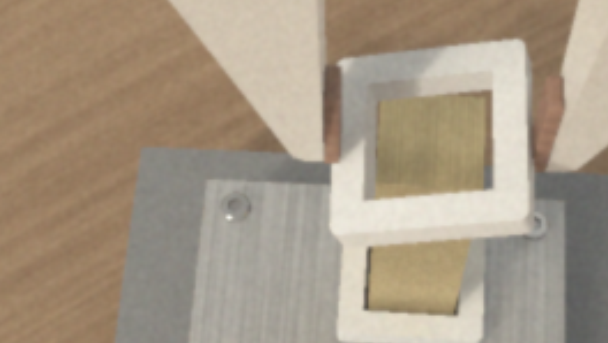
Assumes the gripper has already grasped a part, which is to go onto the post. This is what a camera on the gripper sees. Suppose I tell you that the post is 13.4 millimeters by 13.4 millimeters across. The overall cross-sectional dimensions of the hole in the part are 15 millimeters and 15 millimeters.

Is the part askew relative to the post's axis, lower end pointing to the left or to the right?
right

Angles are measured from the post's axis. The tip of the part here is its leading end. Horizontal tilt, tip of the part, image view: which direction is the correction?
Left

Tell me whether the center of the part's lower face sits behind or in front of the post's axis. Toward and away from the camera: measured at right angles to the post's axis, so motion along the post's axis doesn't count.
in front

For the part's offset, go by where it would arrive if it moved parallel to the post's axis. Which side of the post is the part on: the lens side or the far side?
the lens side

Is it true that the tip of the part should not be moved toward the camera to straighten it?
No
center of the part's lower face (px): (437, 151)
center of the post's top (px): (431, 139)
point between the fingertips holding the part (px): (435, 151)
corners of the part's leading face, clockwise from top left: (348, 77), (531, 57), (535, 234), (341, 249)
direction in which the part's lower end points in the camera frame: [0.25, 0.23, 0.94]
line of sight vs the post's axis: 29°
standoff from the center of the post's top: 10.6 mm
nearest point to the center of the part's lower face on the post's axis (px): (437, 96)
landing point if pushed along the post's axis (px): (431, 191)
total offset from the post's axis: 7.4 mm
